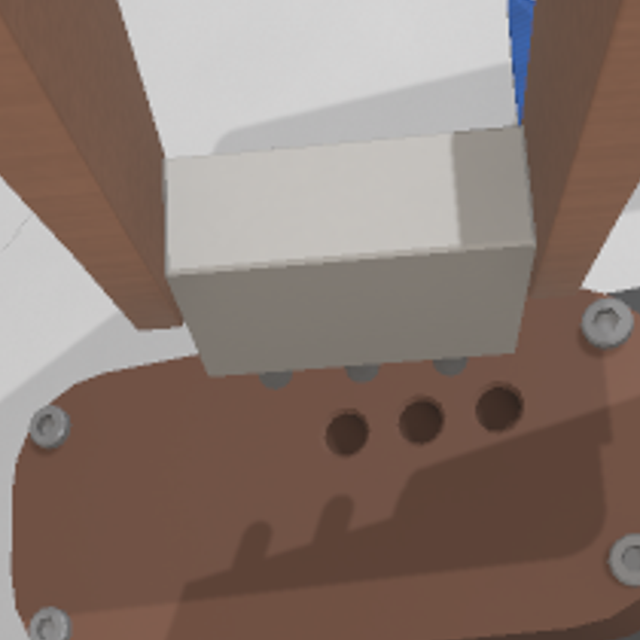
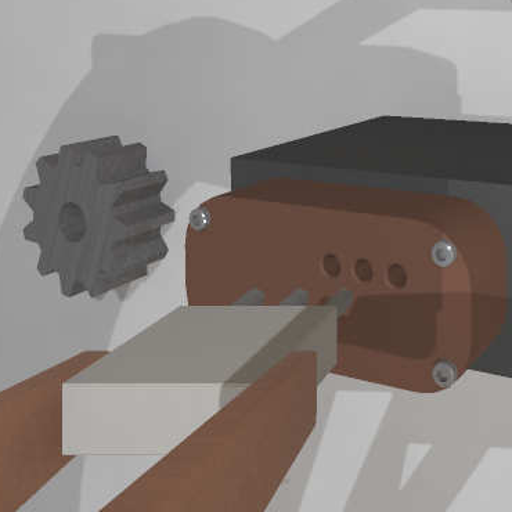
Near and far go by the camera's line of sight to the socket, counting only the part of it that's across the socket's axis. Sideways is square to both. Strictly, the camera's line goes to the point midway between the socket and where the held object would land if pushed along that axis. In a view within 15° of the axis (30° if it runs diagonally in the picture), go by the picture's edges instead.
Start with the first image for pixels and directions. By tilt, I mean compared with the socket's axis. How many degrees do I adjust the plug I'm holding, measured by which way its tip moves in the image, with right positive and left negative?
17°
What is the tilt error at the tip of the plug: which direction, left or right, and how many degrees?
Left, 17°
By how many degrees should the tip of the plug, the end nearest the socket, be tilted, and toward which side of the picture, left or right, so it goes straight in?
17° to the right
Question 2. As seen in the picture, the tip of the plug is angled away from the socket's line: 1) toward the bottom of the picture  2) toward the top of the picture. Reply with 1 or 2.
1
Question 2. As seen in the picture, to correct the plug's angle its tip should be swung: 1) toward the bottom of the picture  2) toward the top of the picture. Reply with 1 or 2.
2
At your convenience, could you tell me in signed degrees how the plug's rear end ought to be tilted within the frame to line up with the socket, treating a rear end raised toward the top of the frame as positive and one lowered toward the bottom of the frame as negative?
-2°
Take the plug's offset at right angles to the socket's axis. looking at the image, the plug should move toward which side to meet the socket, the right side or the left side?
the right side
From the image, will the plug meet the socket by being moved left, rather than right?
No
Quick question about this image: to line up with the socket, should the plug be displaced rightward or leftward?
It should be displaced rightward.
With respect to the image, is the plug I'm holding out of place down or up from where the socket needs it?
up
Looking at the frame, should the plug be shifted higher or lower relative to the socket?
Lower
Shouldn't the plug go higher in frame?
No
